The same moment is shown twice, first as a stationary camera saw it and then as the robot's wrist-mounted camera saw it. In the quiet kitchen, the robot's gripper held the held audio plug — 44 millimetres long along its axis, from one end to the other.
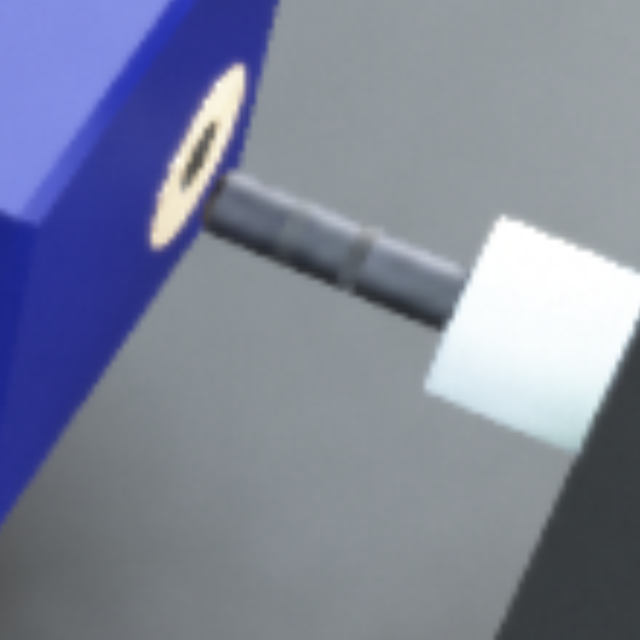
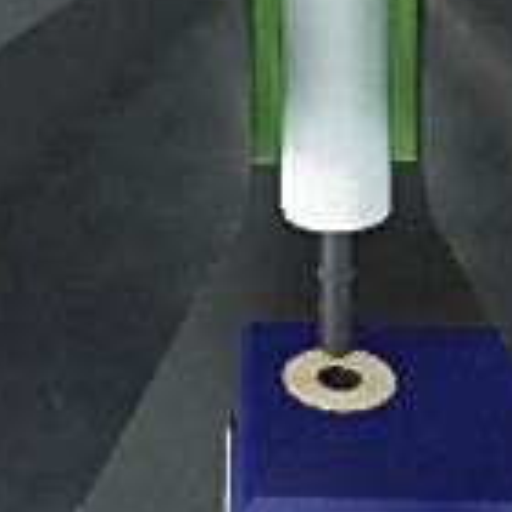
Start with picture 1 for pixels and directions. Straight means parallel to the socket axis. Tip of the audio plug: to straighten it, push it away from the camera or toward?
Away

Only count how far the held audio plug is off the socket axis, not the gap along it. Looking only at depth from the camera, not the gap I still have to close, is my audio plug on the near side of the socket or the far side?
It's on the far side.

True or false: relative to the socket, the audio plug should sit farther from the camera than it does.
False

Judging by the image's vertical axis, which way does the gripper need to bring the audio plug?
Up

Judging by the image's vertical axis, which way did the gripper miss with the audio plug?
Down
